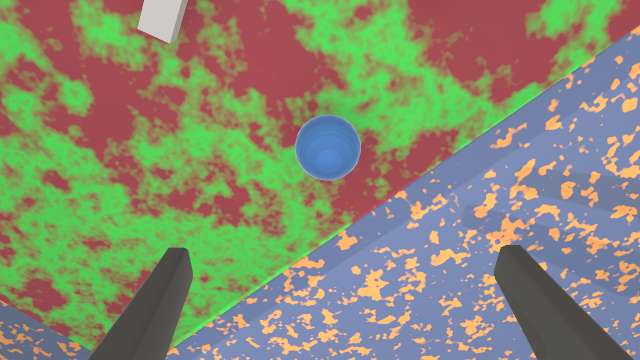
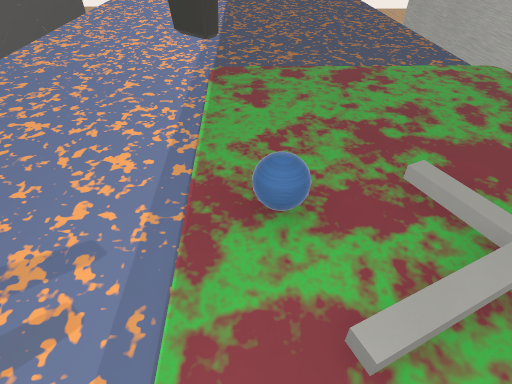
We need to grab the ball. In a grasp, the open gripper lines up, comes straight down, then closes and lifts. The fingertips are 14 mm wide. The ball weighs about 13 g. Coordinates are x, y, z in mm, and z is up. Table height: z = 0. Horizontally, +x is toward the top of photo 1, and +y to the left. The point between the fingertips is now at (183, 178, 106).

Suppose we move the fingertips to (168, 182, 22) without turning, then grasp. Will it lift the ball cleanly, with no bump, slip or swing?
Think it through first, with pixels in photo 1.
Open fingertips: (231, 177) and (418, 176)
Their height above the table: 22 mm
Way in: clear.
The fingers overlap it by 10 mm from their tips.
They meet a corner or a slope.
That's too steep for friction to hold.
Answer: No

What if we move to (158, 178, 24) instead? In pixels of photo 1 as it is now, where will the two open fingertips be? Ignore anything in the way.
(240, 196) and (424, 195)

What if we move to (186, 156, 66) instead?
(269, 189) and (510, 188)

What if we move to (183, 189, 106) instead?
(157, 262) and (464, 260)

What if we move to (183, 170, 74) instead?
(233, 207) and (483, 206)

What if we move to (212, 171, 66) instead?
(225, 131) and (488, 131)

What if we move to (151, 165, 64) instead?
(256, 253) and (473, 251)

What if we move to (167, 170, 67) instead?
(241, 229) and (470, 228)
